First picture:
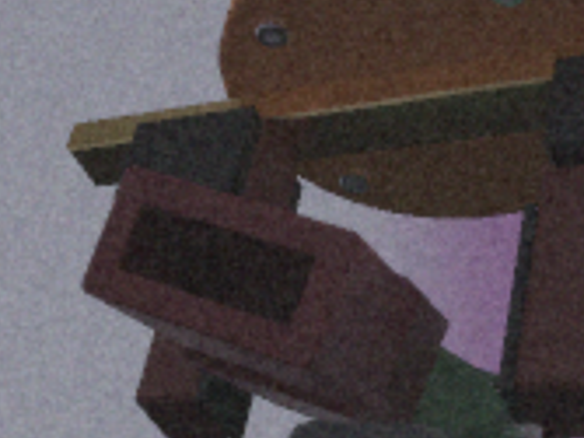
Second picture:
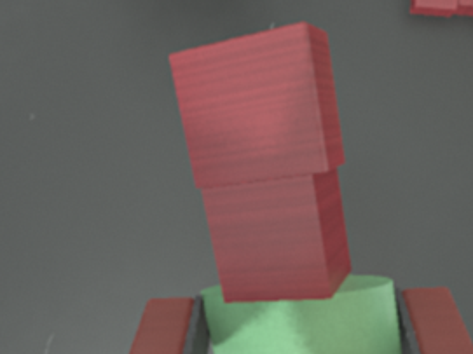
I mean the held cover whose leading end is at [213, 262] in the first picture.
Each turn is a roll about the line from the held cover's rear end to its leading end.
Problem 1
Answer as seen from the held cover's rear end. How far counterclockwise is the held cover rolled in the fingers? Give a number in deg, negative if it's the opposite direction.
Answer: +20

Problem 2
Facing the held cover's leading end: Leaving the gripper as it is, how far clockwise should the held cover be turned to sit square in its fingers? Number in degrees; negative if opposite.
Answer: -20

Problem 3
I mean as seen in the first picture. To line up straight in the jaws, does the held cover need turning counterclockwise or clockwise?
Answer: counterclockwise
